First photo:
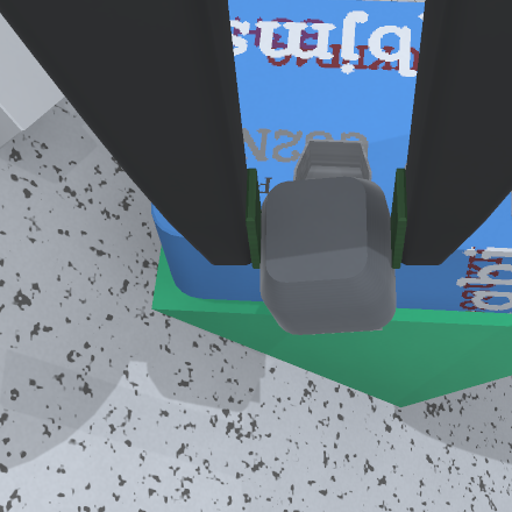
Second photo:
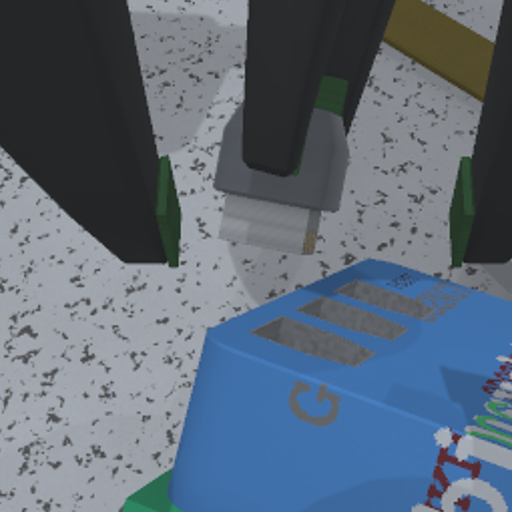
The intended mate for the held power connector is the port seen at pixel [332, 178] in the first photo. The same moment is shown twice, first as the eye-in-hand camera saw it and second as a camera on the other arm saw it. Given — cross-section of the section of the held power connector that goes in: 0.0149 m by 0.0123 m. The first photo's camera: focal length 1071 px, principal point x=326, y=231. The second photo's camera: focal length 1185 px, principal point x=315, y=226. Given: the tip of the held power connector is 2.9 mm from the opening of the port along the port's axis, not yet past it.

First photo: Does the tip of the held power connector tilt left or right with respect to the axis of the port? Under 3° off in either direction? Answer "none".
right

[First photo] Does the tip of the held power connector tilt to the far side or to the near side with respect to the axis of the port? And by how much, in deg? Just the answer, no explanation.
far side, 6°

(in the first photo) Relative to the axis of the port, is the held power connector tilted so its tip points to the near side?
no

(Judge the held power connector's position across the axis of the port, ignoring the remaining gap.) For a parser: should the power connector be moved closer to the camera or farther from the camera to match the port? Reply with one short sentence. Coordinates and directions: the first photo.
It should be moved farther from the camera.

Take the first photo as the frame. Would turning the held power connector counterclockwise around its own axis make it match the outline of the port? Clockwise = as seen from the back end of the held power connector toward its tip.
no

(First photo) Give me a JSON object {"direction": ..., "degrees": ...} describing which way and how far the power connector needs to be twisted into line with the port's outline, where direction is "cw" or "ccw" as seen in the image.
{"direction": "cw", "degrees": 4}
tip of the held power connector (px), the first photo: x=343, y=289
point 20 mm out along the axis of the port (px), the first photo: x=330, y=111
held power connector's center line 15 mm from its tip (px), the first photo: x=328, y=255
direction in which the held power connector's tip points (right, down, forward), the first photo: [0.17, 0.39, 0.91]
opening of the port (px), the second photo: x=387, y=299
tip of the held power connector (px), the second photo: x=267, y=246
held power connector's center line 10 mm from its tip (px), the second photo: x=278, y=191
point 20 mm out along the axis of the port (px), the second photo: x=417, y=190
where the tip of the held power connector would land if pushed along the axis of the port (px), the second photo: x=263, y=262
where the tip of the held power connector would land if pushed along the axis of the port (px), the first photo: x=343, y=296

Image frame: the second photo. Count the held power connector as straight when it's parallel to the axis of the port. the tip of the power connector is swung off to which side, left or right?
right

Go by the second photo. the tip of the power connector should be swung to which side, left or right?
left

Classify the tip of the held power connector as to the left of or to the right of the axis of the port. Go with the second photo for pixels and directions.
left

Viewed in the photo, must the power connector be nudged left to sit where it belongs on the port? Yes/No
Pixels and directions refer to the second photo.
No
